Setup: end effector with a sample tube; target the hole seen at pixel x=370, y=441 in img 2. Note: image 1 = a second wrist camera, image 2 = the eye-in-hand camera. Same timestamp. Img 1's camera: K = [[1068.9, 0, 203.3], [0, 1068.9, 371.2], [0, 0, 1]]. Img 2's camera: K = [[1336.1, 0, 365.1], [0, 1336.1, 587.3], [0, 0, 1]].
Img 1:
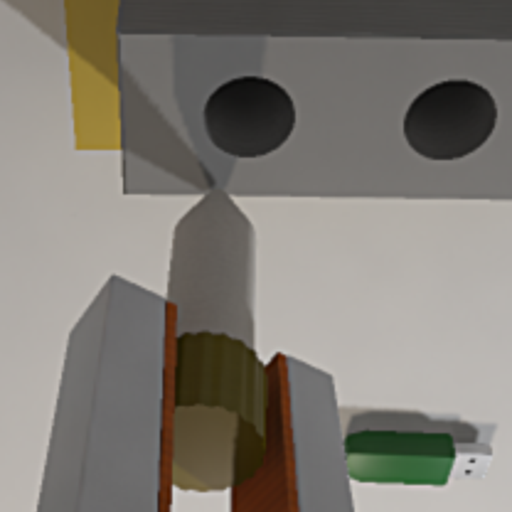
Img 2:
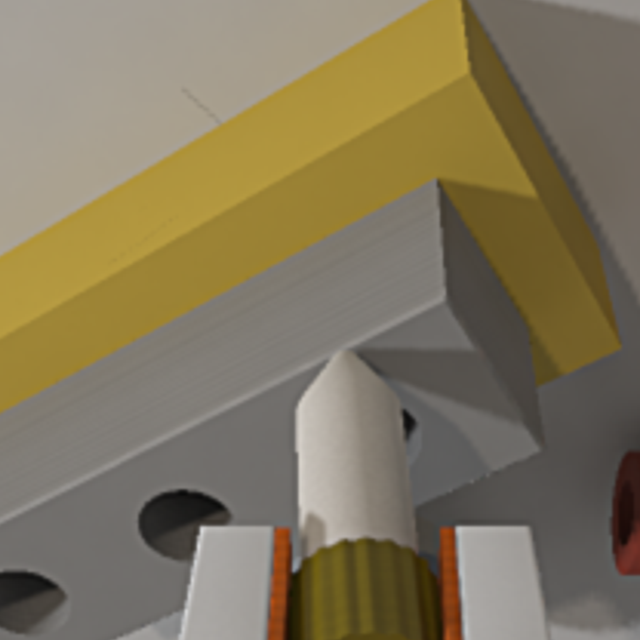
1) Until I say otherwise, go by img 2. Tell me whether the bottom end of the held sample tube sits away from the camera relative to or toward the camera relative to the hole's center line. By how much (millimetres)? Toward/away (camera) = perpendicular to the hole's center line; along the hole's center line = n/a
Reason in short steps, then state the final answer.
Img 2: leading end at (345, 360), hole at (370, 441)
Img 1: leading end at (217, 197), hole at (249, 118)
Let g be the gap along the axis, d the offset away from img 2's camera, and s the offset to the right in img 2
s ≈ -3.6 mm
In img 2 it looks -11.0 mm out along the axis: 0.62 g + 0.78 d + 0.01 s = -11.0
In img 1 it looks 12.9 mm out along the axis: 0.52 g - 0.68 d - 0.51 s = 12.9
Solving: g = 1.4 mm, d = -15.2 mm
Answer: Toward, 15.2 mm

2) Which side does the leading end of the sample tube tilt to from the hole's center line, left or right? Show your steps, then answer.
Leading end at (345, 360)
50 mm back along its center line: (364, 623)
If it were straight, that would be at (340, 623)
The difference has a component of 24.4 px right
At about 9.0 px/mm, that's 24.4 / 9.0 = 2.7 mm
Its back end leans asin(2.7 / 50) = 3° that way, so its leading end points left
Answer: Left
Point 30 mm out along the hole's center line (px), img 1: (255, 229)
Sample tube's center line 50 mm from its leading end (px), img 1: (204, 400)
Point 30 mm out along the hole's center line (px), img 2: (370, 585)
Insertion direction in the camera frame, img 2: [0.00, -0.71, 0.71]
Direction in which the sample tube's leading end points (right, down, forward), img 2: [-0.05, -0.70, 0.71]
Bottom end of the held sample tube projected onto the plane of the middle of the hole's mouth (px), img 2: (345, 354)
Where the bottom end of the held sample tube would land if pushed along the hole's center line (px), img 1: (217, 192)

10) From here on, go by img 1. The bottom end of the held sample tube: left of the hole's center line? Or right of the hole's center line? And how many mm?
Left, 5.8 mm
